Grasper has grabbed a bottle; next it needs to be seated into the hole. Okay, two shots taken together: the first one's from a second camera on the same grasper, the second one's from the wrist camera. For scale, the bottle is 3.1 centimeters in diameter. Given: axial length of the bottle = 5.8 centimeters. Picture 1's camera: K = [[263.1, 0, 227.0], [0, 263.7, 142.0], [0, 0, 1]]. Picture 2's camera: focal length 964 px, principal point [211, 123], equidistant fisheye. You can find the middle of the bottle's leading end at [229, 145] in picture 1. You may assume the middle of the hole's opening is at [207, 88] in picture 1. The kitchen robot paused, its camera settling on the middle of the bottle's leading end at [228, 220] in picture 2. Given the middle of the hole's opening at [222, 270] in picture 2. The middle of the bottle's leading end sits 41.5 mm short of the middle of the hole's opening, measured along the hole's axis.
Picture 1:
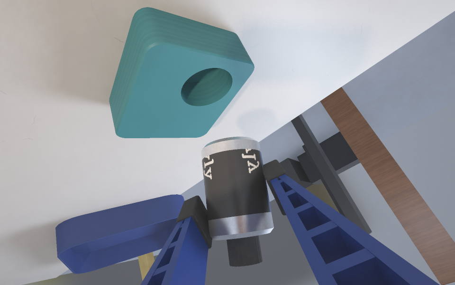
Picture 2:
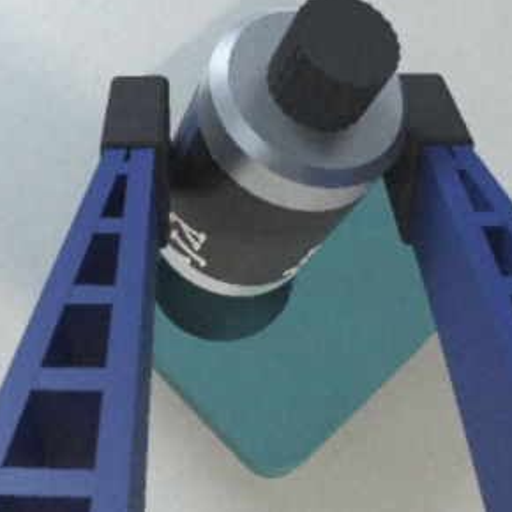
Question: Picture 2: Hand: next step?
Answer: Swing the bottle's back end 15° to the left and 8° nearer to the camera, pivoting on its leading end. Shift the bottle 0.7 mm to the left and 2.0 mm further from the camera. Then guide it straight in.
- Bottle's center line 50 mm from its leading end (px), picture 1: [243, 245]
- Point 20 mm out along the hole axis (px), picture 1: [218, 114]
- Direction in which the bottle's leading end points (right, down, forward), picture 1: [-0.13, -0.95, 0.29]
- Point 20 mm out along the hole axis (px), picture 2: [223, 244]
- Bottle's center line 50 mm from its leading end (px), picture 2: [328, 69]
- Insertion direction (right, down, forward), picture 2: [0.00, 0.41, 0.91]
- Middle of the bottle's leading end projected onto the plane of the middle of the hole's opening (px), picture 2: [224, 279]
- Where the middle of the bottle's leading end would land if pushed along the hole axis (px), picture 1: [205, 87]
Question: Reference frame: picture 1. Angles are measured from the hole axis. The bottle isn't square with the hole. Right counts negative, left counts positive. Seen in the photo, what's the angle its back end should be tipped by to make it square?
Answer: -15°
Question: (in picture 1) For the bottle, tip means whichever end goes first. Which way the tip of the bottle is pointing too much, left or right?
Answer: It points too much to the right.
